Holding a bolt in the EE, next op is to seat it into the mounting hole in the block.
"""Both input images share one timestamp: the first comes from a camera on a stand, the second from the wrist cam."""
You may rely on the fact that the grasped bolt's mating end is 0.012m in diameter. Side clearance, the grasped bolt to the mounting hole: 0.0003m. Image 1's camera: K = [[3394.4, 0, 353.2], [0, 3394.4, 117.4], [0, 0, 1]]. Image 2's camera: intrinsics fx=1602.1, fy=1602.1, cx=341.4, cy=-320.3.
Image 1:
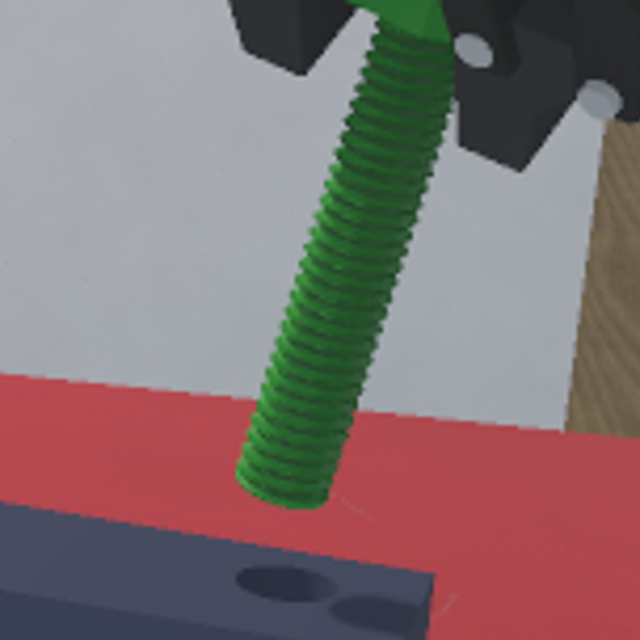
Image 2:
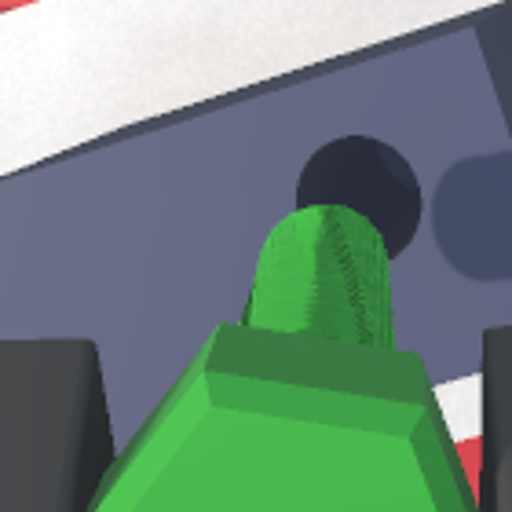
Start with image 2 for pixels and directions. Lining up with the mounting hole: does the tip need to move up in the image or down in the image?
Up
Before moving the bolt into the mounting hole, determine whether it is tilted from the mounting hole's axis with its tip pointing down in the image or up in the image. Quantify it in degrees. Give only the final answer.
1 deg down
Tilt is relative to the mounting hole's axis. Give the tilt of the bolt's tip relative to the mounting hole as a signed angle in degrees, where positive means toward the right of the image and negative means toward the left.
-11°
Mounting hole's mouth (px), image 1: (287, 583)
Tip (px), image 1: (280, 488)
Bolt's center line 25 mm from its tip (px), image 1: (340, 299)
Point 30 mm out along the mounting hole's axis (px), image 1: (314, 346)
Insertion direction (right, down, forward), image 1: [-0.11, 0.97, 0.20]
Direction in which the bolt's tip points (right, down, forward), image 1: [-0.29, 0.92, 0.27]
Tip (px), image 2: (324, 269)
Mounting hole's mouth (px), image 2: (358, 201)
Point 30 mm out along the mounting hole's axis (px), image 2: (283, 270)
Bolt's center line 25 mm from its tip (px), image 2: (315, 342)
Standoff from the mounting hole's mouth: 12.8 mm
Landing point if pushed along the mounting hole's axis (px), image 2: (353, 240)
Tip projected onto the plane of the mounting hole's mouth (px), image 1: (268, 590)
